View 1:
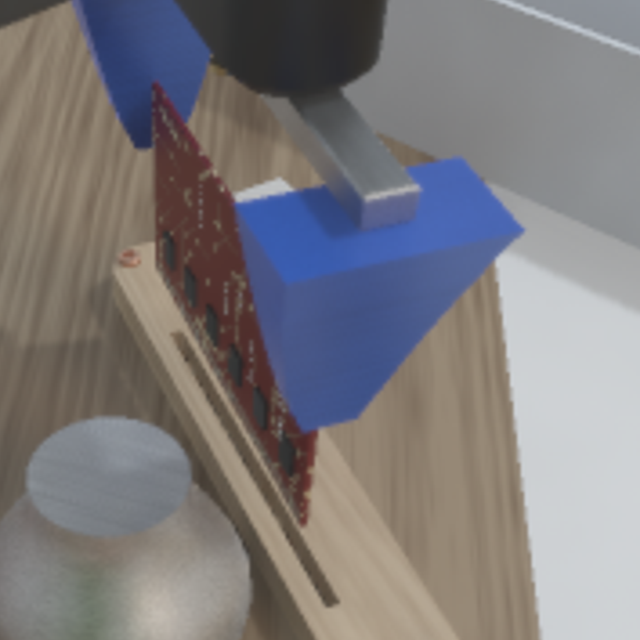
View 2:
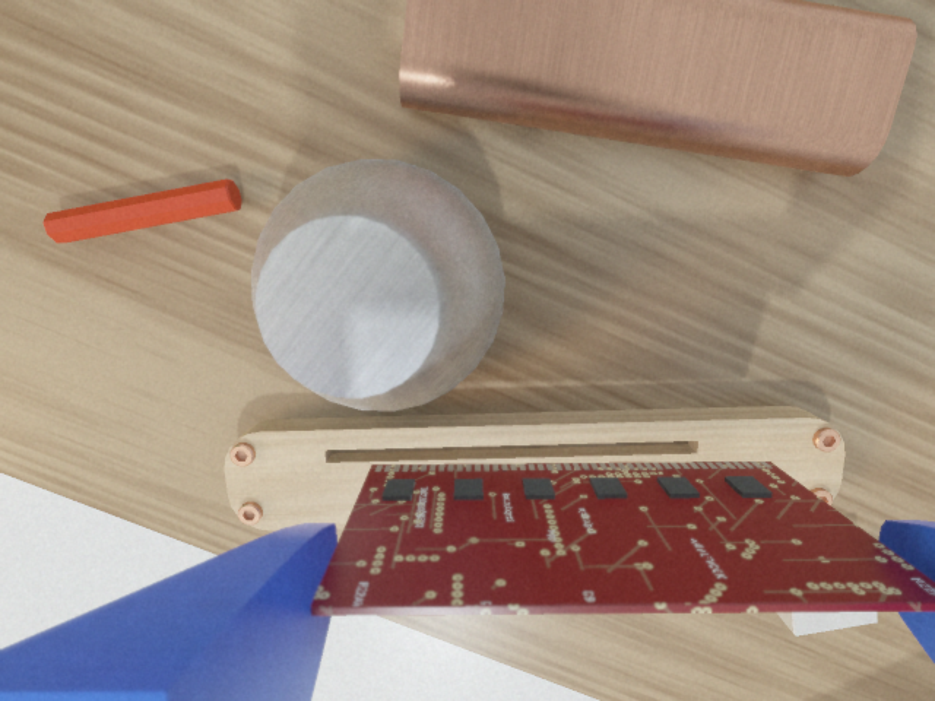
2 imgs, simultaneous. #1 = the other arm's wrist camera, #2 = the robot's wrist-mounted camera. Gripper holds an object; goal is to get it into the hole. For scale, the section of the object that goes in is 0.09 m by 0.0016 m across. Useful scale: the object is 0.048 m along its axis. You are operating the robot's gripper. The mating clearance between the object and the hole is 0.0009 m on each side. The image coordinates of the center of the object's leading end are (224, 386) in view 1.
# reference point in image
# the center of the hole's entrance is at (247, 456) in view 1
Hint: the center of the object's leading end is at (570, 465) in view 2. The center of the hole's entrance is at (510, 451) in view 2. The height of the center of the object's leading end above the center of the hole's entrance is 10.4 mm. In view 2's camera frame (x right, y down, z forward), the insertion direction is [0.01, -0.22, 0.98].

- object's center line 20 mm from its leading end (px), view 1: (226, 314)
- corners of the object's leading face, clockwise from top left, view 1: (159, 275), (165, 273), (303, 518), (295, 520)
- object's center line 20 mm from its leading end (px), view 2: (589, 509)
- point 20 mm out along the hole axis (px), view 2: (517, 490)
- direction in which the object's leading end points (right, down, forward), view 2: [0.00, -0.20, 0.98]
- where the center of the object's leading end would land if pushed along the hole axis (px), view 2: (562, 447)
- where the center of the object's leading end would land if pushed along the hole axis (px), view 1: (223, 420)

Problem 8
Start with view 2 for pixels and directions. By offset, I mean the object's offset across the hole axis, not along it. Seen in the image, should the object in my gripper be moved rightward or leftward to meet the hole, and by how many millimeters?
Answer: Leftward, 12 mm

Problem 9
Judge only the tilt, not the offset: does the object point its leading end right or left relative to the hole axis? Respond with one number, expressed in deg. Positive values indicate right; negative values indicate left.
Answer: 0

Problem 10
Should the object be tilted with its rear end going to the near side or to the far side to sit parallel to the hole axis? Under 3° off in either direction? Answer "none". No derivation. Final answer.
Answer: none

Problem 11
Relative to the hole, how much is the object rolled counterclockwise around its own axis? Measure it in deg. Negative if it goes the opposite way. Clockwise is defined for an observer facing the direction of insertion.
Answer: -1
